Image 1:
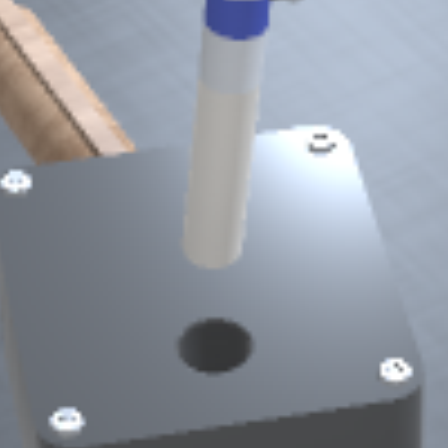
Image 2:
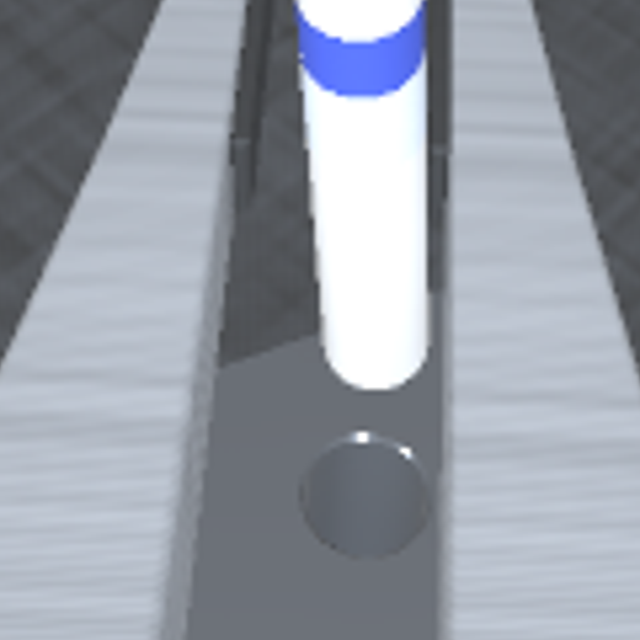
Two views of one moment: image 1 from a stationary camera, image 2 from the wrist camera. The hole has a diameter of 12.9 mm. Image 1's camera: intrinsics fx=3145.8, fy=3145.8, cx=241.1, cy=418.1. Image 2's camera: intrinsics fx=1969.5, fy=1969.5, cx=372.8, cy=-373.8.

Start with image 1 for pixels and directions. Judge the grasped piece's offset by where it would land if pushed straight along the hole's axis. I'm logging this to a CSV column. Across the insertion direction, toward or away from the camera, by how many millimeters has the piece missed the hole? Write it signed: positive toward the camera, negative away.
1.3
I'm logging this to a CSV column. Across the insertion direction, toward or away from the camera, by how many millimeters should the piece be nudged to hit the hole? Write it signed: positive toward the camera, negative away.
-1.3
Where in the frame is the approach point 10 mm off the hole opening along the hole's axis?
(212, 304)
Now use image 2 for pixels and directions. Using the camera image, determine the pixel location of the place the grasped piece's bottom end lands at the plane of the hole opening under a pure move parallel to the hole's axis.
(361, 483)
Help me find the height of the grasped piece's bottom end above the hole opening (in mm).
23.7 mm
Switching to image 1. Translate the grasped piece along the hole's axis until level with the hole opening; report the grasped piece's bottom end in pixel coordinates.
(215, 351)
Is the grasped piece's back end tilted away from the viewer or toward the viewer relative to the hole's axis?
Away
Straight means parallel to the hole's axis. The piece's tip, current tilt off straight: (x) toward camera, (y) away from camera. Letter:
x
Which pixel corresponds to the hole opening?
(214, 345)
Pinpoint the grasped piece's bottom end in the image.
(211, 251)
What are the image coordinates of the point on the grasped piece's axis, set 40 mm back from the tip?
(232, 57)
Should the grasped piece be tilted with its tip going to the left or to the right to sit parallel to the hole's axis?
Right
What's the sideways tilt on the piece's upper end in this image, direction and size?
Right, 6.6°
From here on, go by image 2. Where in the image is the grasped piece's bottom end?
(376, 344)
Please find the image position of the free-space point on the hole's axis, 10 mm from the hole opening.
(372, 438)
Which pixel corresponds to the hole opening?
(365, 494)
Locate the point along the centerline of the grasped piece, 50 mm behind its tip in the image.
(361, 24)
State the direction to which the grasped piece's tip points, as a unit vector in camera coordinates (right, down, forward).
[0.03, 0.76, 0.65]
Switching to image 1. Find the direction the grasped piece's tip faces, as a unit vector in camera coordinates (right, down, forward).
[-0.09, 0.75, 0.66]
